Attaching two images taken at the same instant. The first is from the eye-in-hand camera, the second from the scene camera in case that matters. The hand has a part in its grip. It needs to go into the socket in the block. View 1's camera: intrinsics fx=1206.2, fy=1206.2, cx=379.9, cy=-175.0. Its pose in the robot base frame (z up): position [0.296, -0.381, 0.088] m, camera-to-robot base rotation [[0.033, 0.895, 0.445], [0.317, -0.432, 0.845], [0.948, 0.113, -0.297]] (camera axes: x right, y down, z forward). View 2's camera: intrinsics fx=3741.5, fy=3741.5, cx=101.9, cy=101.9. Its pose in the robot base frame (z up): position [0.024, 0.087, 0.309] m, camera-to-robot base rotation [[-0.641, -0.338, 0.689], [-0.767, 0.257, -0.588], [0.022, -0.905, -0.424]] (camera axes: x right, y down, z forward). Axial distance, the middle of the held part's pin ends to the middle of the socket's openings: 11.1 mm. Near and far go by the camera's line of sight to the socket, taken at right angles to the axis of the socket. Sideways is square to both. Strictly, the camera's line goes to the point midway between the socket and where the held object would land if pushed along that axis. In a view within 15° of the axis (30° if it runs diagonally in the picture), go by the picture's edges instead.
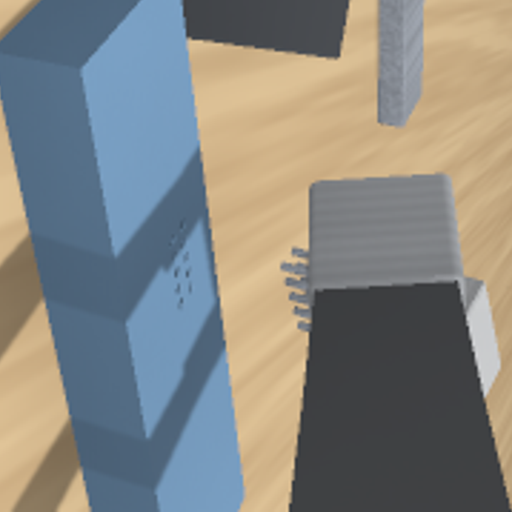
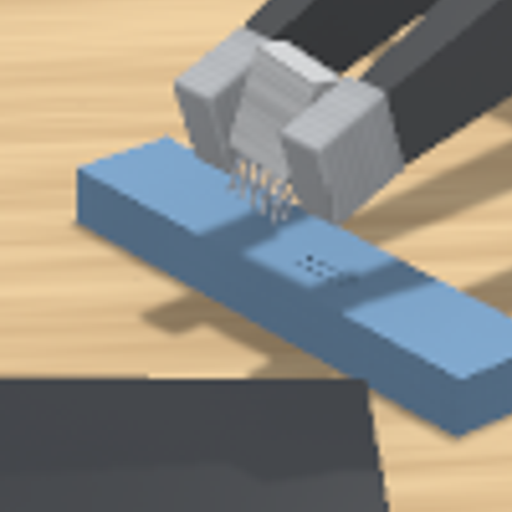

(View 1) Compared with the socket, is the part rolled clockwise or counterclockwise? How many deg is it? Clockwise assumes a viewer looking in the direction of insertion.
counterclockwise, 2°
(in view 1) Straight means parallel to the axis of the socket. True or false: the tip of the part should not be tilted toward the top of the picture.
True
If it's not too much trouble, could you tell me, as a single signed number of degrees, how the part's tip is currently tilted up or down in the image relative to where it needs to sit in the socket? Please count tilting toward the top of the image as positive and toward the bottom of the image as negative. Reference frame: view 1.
+2°
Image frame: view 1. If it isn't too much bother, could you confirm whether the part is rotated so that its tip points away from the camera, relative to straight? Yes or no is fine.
Yes
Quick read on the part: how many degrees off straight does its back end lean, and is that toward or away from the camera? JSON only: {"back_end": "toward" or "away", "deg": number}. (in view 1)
{"back_end": "toward", "deg": 12}
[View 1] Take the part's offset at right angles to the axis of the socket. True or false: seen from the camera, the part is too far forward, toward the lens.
False
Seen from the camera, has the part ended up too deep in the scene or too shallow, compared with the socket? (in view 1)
Too deep
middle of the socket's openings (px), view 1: x=182, y=264
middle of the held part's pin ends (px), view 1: x=296, y=288
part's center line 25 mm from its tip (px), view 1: x=475, y=342
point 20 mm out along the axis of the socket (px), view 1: x=337, y=303
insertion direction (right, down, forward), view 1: [-0.95, -0.11, 0.30]
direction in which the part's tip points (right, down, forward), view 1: [-0.87, -0.06, 0.50]
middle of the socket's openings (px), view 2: x=325, y=271
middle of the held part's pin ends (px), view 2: x=257, y=204
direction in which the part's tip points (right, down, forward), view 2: [-0.24, 0.88, 0.41]
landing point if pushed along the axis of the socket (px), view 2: x=254, y=265
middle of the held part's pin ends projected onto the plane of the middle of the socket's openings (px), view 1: x=216, y=268
